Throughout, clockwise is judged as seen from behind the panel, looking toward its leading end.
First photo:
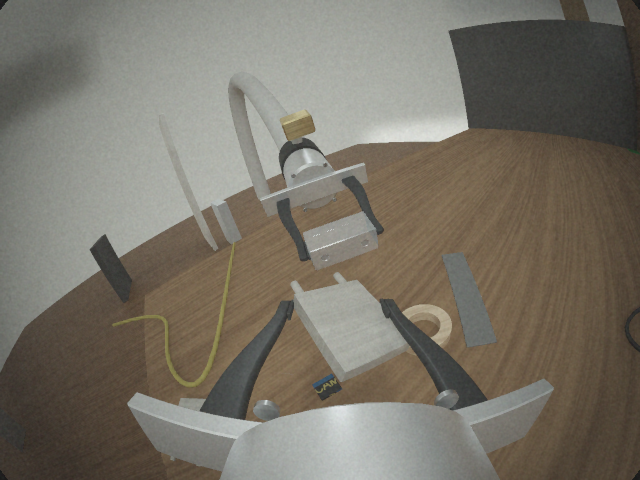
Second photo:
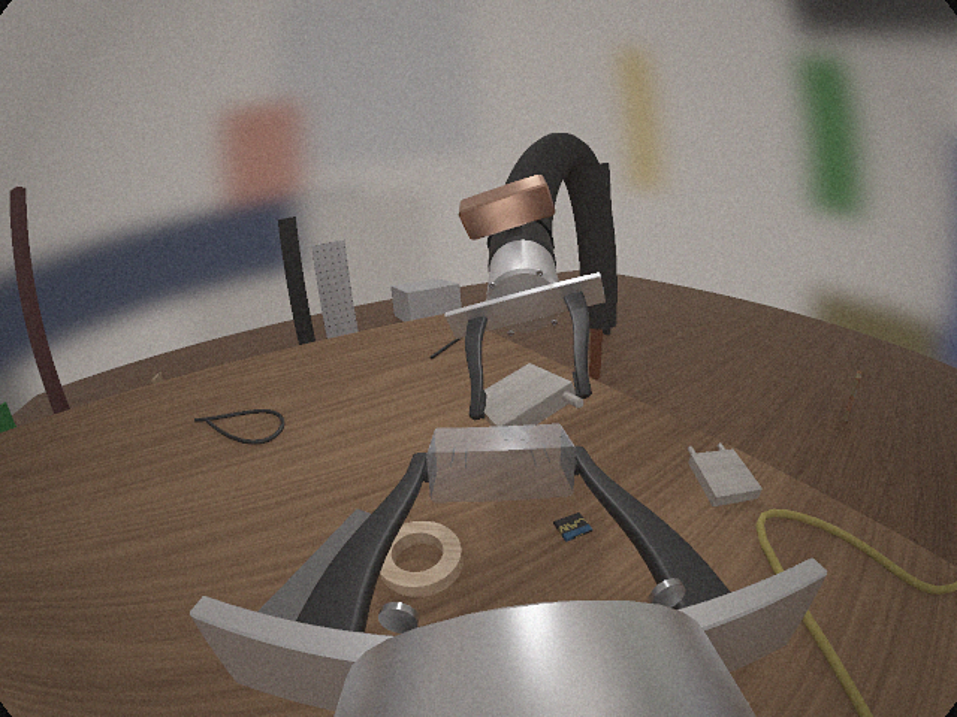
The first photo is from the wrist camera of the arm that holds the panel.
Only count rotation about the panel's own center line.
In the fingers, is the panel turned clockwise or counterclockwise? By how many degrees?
clockwise, 10 degrees
